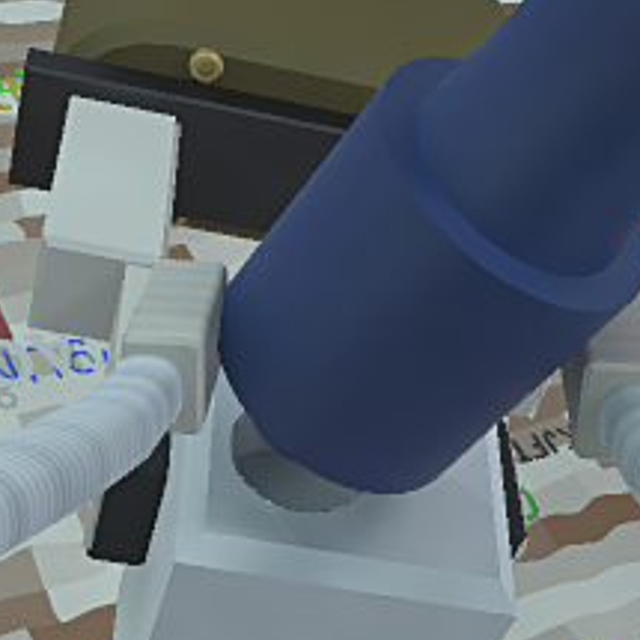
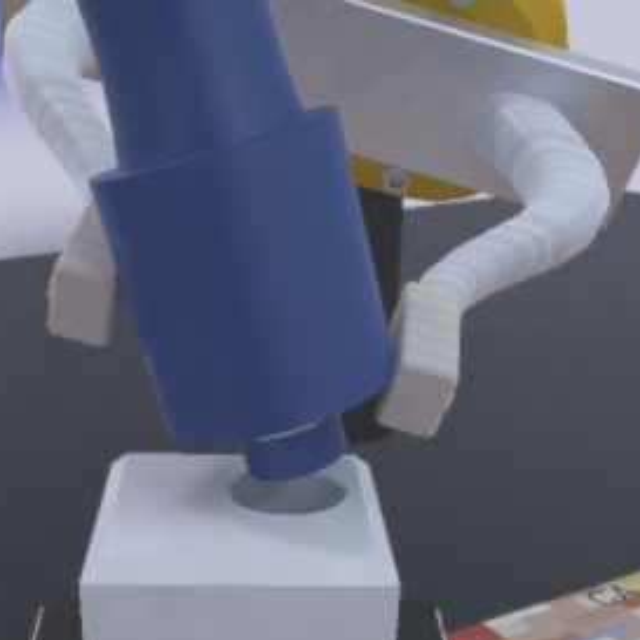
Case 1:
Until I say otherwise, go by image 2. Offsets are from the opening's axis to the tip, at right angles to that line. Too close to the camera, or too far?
Too close.
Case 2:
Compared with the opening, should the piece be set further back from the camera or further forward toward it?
Further back
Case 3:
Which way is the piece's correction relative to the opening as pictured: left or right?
Left
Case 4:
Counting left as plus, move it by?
1 mm
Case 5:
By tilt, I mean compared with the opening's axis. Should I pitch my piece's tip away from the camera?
Yes.
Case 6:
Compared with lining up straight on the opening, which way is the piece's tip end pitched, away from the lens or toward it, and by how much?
Toward the lens, 2°
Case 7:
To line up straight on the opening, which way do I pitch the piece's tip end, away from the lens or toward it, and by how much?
Away from the lens, 2°
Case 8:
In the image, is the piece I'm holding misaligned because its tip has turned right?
Yes
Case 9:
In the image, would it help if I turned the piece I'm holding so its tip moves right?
No
